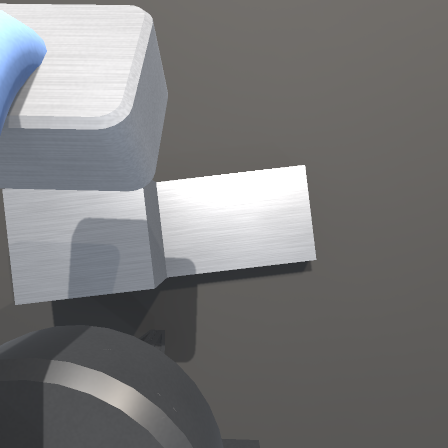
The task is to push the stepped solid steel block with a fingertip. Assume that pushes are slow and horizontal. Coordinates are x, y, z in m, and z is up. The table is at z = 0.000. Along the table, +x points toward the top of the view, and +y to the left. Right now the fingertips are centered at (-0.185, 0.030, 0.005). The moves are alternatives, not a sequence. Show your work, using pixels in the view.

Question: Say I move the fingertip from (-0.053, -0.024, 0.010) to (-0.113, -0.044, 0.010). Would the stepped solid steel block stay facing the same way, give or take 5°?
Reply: Center of mass: (137, 232)
Path: (243, 126) to (275, 223)
Looking along the push, its line passes 0.080 m left of the center of mass.
Pushing on the left turns it clockwise.
Answer: No.

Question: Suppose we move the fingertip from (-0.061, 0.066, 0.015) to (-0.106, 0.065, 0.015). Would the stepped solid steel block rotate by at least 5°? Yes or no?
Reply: Center of mass: (137, 232)
Path: (93, 136) to (95, 211)
Looking along the push, its line passes 0.026 m right of the center of mass.
Pushing on the right turns it counterclockwise.
Answer: Yes

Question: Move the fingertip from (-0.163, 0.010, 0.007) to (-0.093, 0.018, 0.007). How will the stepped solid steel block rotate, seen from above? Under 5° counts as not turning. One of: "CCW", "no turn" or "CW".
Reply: Center of mass: (137, 232)
Path: (189, 304) to (176, 191)
Looking along the push, its line passes 0.024 m right of the center of mass.
Pushing on the right turns it counterclockwise.
Answer: CCW

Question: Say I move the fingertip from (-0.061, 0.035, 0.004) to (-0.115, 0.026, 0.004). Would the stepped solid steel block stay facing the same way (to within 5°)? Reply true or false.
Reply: Center of mass: (137, 232)
Path: (149, 142) to (163, 227)
Looking along the push, its line passes 0.013 m left of the center of mass.
Pushing on the left turns it clockwise.
Answer: false
